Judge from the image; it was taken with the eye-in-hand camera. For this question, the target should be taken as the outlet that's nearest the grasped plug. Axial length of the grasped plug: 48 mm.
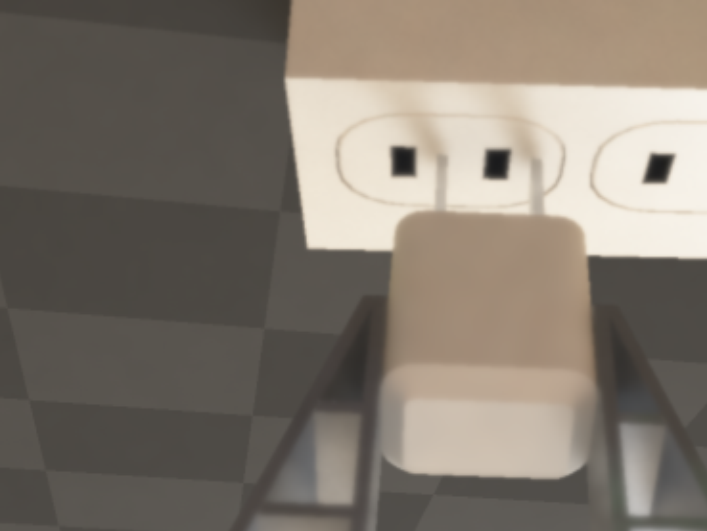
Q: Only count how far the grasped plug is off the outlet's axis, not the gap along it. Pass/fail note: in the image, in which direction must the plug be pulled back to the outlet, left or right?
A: Left

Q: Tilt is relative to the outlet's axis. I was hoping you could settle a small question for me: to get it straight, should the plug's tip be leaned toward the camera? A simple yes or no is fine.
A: Yes
